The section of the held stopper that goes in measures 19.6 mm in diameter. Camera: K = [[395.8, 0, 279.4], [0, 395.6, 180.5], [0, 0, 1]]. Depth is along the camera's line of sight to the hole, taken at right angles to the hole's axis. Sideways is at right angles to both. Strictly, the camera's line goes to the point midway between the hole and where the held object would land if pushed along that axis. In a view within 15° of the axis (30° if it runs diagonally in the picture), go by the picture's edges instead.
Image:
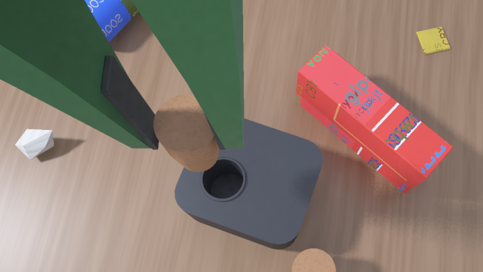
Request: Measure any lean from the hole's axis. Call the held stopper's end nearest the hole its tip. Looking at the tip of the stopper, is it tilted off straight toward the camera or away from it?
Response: Toward
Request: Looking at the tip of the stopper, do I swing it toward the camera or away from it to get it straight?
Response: Away
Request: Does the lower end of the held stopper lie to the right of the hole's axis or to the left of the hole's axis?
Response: Left
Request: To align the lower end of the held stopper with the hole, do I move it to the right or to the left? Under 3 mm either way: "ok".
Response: Right
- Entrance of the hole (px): [222, 178]
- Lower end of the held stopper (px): [198, 153]
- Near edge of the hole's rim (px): [232, 196]
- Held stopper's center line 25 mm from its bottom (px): [186, 124]
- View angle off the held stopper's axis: 24°
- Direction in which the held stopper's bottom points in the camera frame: [-0.04, 0.31, 0.95]
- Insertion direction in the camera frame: [-0.01, 0.25, 0.97]
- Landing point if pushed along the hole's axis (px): [214, 180]
